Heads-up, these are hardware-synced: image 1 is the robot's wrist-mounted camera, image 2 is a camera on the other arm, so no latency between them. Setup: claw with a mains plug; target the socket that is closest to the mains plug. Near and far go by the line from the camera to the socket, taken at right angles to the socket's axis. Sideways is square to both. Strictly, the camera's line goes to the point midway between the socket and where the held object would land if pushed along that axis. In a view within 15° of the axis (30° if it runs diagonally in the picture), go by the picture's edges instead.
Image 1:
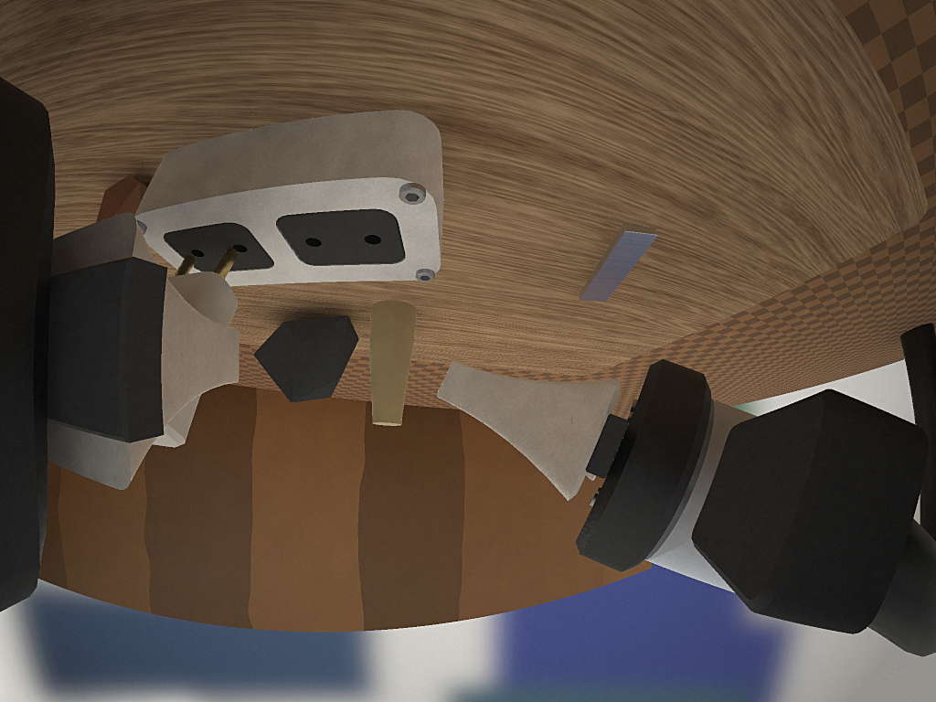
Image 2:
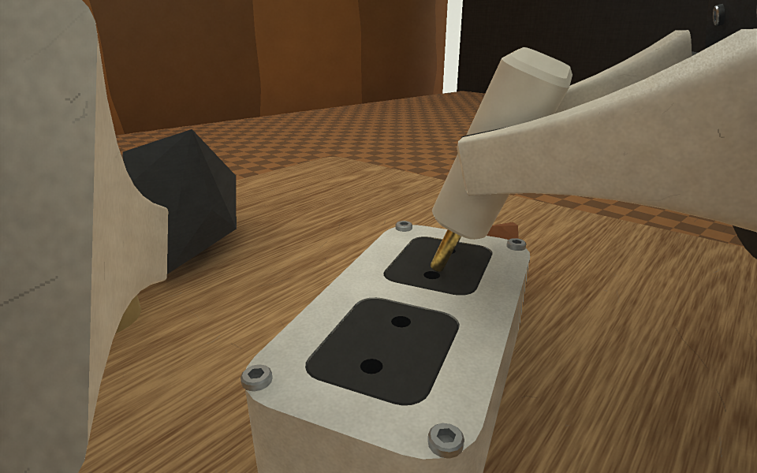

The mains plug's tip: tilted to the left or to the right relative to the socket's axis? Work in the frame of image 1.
right
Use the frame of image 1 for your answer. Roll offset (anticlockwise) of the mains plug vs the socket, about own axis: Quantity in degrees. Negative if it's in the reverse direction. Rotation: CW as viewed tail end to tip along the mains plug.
1.2
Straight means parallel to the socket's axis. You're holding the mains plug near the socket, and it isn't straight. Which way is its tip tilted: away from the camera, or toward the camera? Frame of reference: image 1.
away
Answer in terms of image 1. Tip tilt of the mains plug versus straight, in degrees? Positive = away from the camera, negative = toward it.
+16.7°
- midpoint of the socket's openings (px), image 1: (218, 250)
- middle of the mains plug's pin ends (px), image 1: (211, 255)
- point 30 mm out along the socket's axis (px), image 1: (195, 335)
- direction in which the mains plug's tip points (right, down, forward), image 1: [-0.03, -0.79, 0.61]
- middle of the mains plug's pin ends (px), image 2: (444, 254)
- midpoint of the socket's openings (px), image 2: (440, 262)
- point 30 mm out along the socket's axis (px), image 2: (445, 173)
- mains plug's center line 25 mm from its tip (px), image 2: (476, 191)
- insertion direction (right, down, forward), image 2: [0.00, 0.91, 0.41]
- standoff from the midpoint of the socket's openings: 0.0019 m
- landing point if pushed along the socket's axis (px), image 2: (443, 259)
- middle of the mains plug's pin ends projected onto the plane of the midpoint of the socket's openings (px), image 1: (212, 250)
